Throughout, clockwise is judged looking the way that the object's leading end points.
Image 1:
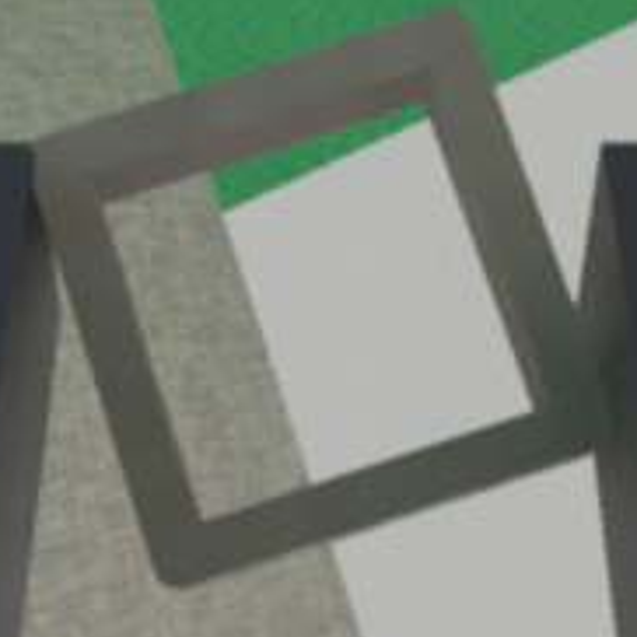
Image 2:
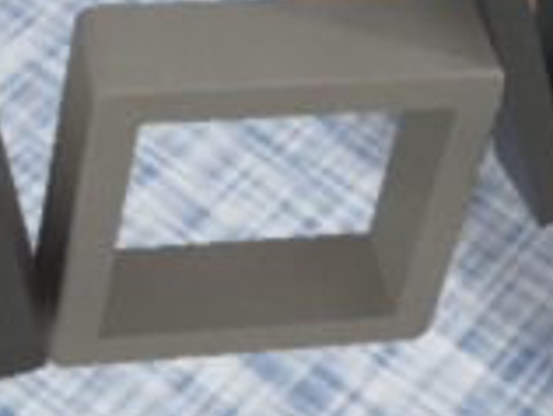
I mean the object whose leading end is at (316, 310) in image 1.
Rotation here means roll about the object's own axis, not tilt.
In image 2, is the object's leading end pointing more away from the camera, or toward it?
toward

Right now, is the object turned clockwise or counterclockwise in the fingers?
counterclockwise

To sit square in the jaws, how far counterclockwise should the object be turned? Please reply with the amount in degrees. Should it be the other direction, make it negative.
-18.5
